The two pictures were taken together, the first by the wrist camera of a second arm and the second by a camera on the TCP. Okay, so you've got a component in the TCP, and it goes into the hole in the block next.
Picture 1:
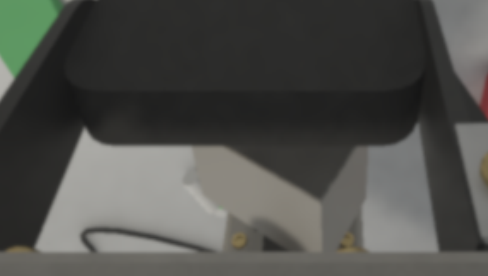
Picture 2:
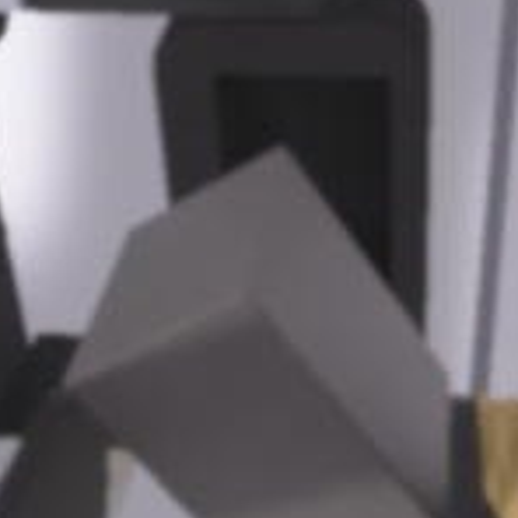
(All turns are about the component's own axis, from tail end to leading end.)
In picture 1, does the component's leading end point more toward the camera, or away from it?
Toward
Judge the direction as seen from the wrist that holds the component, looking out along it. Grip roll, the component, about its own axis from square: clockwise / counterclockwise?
Counterclockwise
